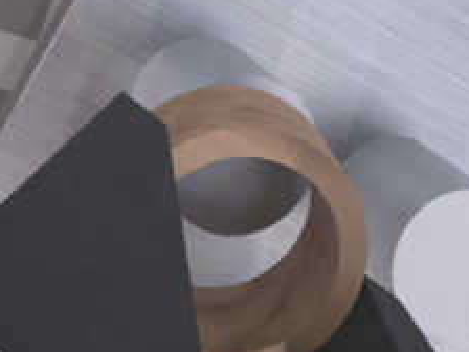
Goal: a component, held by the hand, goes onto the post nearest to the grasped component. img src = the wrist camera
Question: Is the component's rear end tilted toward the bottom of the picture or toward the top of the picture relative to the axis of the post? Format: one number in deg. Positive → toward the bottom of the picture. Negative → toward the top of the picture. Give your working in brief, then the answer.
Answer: Leading end at (219, 199)
10 mm back along its center line: (232, 240)
If it were straight, that would be at (242, 233)
The difference has a component of 5.8 px toward the bottom of the picture
At about 8.7 px/mm, that's 5.8 / 8.7 = 0.7 mm
Its rear end leans asin(0.7 / 10) = 4° that way, so its leading end points toward the top of the picture
So: 4
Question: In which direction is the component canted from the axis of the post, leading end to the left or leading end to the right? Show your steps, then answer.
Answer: Leading end at (219, 199)
10 mm back along its center line: (232, 240)
If it were straight, that would be at (242, 233)
The difference has a component of 10.0 px to the left
At about 8.65 px/mm, that's 10.0 / 8.65 = 1.2 mm
Its rear end leans asin(1.2 / 10) = 7° that way, so its leading end points to the right
So: right
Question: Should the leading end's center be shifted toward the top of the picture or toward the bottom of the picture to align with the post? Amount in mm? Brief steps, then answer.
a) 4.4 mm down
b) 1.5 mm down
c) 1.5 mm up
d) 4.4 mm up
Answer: Leading end at (219, 199), post at (241, 156)
Gap along the axis ≈ 2.1 mm
Pushed straight on, it lands at (215, 193)
Its miss has a component of 34.6 px toward the bottom of the picture
Scale that way ≈ 7.86 px/mm
Offset = 34.6 / 7.86 = 4.4 mm
So: d
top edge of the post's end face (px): (241, 75)
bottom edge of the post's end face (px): (241, 235)
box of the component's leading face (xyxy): [100, 85, 334, 311]
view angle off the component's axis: 27°
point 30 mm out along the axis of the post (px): (330, 262)
